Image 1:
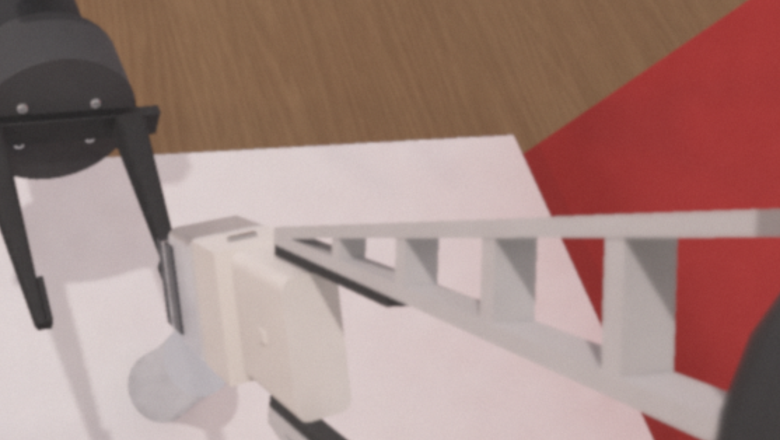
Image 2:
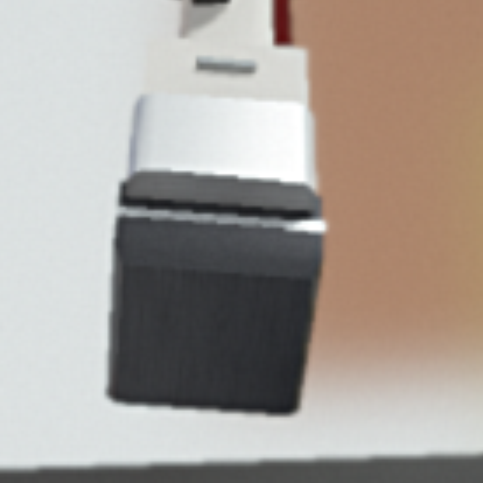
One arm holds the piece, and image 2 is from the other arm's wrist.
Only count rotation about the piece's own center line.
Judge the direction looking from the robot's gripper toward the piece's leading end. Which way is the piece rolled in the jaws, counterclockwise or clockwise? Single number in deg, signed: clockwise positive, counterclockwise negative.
-9.7
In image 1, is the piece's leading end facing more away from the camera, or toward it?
away
